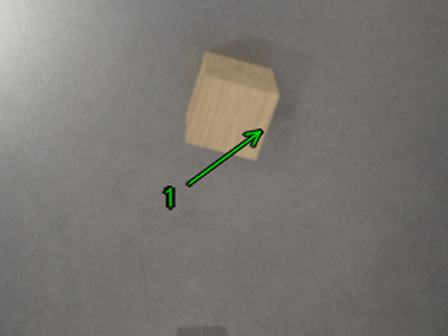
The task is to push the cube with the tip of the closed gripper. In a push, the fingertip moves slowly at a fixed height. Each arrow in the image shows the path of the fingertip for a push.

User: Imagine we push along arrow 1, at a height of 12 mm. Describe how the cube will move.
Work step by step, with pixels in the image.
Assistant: The push goes from (188, 184) to (259, 131).
In the image, it goes mostly right.
The center of mass is at (230, 104). Projected to the push's height, it's at (229, 100).
The push's line passes below the center of mass.
Pushing right, below the center of mass, turns it counterclockwise.
Answer: It slides, and turns counterclockwise by about 35° (seen from above).
